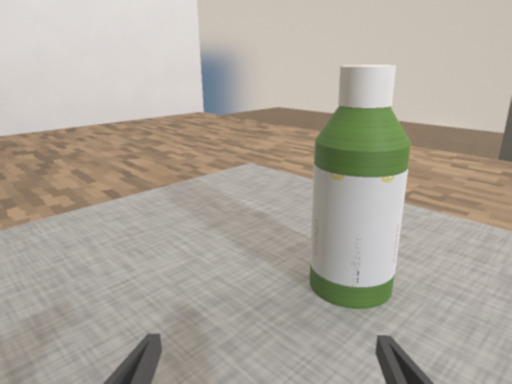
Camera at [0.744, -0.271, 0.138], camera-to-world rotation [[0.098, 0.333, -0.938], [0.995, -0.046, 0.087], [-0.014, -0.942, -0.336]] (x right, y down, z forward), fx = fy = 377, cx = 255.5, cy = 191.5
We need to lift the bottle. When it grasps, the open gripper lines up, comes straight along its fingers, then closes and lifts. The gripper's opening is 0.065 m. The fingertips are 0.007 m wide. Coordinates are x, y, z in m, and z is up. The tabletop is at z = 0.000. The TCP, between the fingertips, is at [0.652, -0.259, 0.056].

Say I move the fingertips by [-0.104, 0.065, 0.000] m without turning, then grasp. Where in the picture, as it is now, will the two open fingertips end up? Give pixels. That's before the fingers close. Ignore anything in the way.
[300, 206] and [414, 206]

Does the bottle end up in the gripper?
Yes
